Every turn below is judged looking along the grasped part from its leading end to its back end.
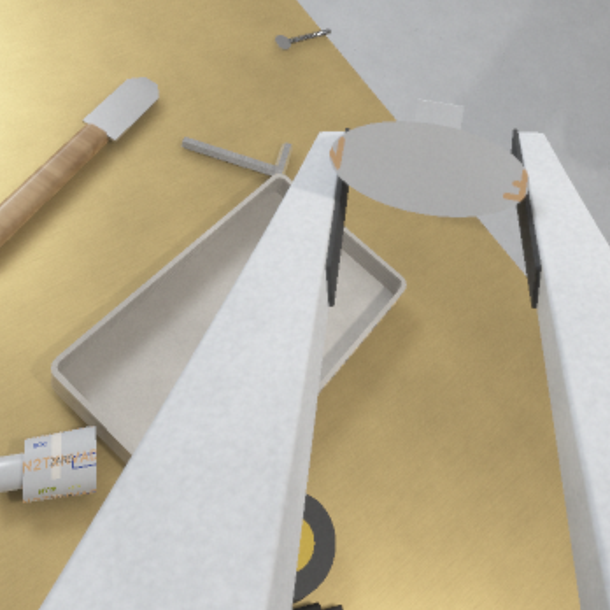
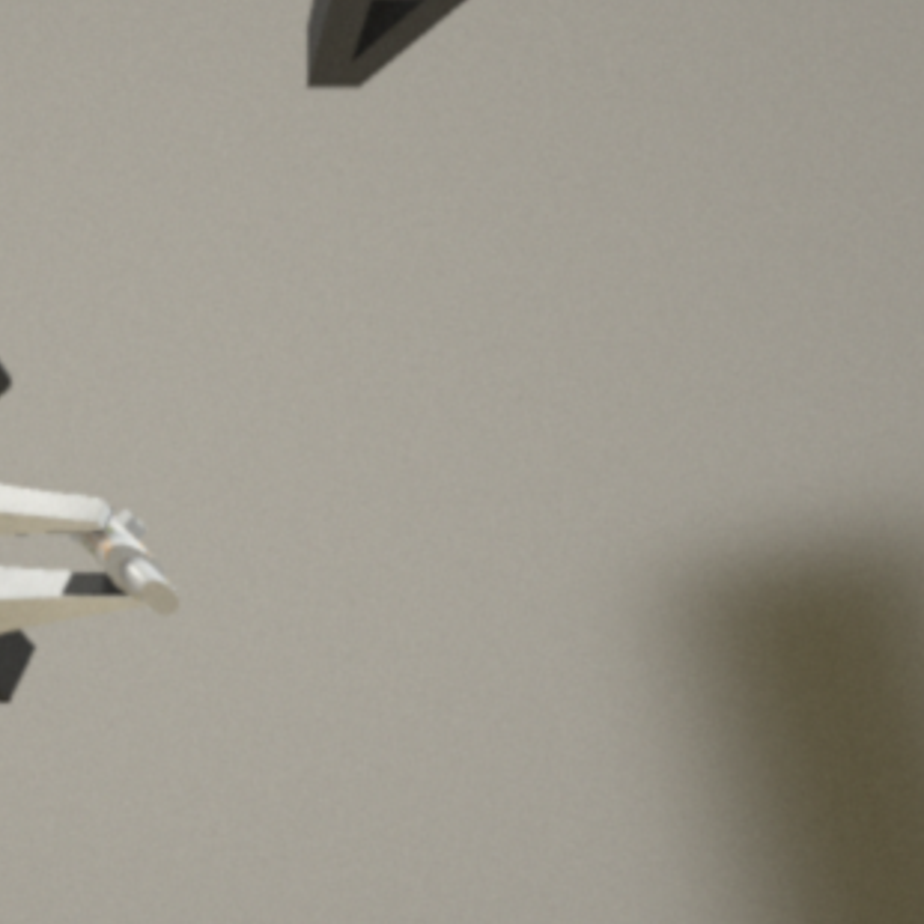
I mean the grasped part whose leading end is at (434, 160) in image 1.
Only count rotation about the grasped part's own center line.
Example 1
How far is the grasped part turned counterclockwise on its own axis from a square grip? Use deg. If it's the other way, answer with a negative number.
9.4
